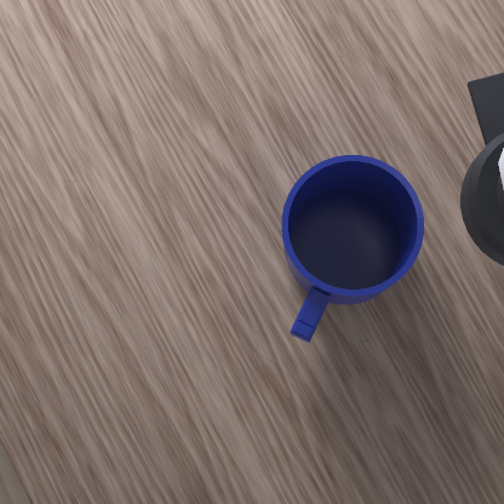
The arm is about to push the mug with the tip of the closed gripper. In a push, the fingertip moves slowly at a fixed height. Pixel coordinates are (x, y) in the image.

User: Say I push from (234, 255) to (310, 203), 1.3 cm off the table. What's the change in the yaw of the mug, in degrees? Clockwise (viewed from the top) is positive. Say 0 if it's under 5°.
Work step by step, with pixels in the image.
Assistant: In the image, it goes mostly right.
The center of mass is at (343, 246). Projected to the push's height, it's at (341, 250).
The push's line passes above the center of mass.
Pushing right, above the center of mass, turns it clockwise.
Answer: 28
